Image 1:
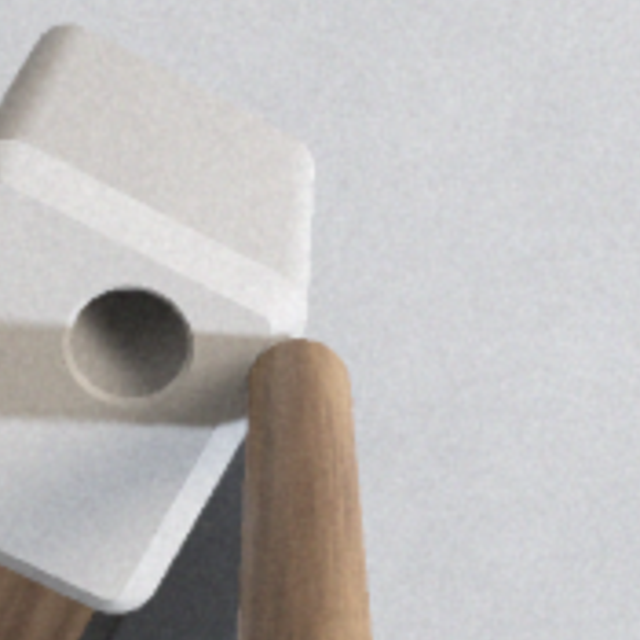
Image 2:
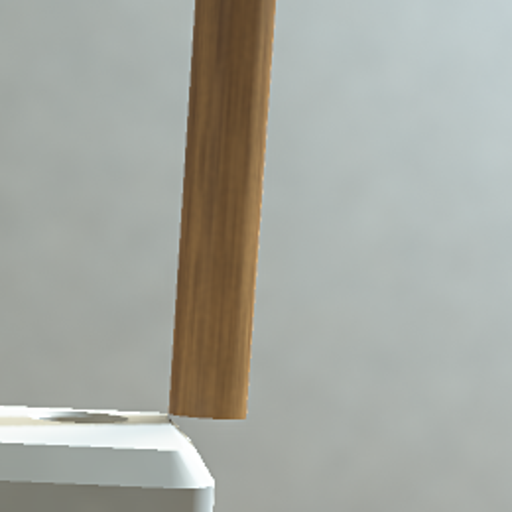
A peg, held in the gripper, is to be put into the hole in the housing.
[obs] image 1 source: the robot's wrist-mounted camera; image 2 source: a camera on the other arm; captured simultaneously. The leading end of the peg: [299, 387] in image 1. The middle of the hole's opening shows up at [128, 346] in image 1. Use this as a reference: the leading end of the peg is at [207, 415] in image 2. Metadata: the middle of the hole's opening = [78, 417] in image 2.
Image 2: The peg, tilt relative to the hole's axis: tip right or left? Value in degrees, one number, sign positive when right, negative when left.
-1
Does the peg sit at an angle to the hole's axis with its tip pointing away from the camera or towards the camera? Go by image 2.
Towards
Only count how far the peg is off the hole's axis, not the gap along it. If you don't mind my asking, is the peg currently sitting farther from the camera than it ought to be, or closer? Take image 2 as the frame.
farther
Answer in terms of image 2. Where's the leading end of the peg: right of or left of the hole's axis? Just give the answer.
Right
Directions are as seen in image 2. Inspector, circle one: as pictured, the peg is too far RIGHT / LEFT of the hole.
Right
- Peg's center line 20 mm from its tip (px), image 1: [302, 506]
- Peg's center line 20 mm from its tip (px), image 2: [221, 200]
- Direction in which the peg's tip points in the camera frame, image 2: [-0.06, 0.99, 0.09]
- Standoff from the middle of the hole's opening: 0 mm
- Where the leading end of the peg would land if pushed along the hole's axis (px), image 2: [206, 418]
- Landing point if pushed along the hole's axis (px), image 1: [299, 385]
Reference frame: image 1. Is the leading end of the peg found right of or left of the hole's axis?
Right
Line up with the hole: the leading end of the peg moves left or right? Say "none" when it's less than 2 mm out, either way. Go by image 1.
Left
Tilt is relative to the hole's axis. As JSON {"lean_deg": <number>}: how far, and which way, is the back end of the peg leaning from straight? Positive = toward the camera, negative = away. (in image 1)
{"lean_deg": 2}
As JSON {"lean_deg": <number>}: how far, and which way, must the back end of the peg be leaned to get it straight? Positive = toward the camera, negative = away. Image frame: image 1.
{"lean_deg": -2}
